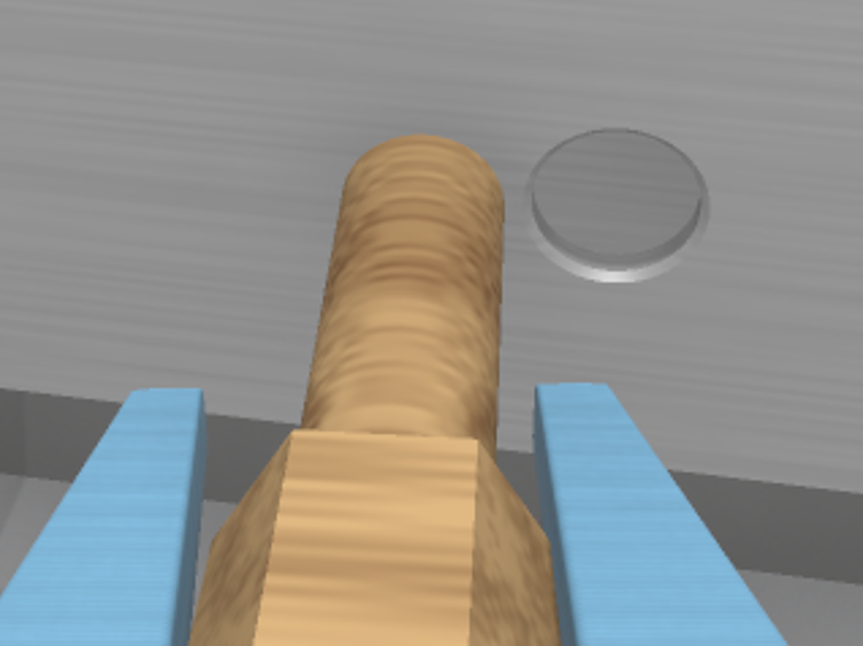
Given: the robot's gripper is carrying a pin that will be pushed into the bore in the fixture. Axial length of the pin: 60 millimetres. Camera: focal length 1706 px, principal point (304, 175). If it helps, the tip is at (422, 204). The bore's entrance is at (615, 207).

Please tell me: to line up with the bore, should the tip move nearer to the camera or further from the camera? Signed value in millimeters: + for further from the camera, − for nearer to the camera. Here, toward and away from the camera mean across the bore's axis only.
-1.6
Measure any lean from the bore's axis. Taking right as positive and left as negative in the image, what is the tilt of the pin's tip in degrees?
-3°
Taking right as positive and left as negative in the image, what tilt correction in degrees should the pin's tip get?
3°
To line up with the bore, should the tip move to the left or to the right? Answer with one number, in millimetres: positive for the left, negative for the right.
-15.6
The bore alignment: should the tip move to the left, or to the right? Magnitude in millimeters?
right, 15.6 mm
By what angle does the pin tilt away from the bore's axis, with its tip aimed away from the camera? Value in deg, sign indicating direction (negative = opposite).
0
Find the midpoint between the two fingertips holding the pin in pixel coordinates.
(369, 414)
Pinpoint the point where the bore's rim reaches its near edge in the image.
(626, 136)
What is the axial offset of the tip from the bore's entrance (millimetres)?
0.5 mm
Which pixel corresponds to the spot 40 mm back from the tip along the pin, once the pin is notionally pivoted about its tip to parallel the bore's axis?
(350, 550)
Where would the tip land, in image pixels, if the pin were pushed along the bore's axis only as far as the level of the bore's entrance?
(423, 200)
